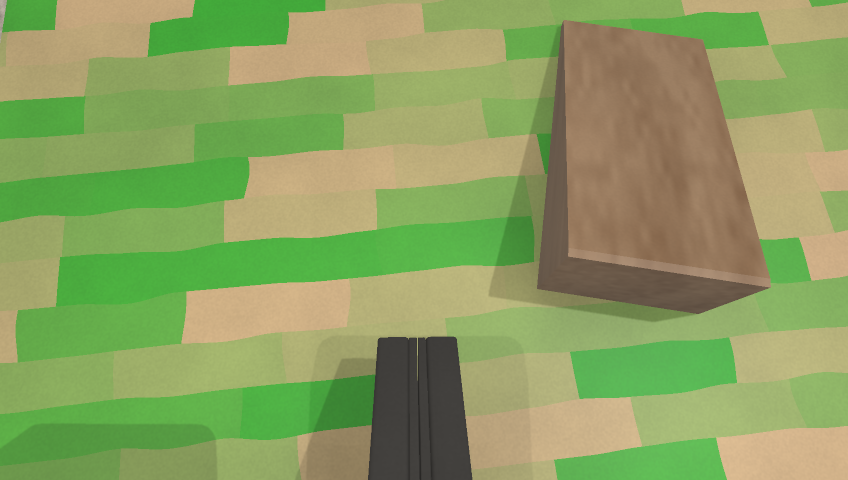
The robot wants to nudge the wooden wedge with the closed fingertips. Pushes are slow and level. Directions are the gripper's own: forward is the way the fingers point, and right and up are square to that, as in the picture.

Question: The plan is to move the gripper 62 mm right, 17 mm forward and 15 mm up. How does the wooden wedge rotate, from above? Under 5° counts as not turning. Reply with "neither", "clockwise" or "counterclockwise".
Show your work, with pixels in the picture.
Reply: The push goes from (417, 366) to (672, 268).
In the picture, it goes mostly right.
The center of mass is at (636, 179). Projected to the push's height, it's at (648, 167).
The push's line passes below the center of mass.
Pushing right, below the center of mass, turns it counterclockwise.
Answer: counterclockwise

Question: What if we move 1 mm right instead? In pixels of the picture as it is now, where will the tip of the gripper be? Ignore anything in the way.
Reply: (420, 366)

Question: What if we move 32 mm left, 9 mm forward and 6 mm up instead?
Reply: (281, 323)

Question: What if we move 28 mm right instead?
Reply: (539, 365)
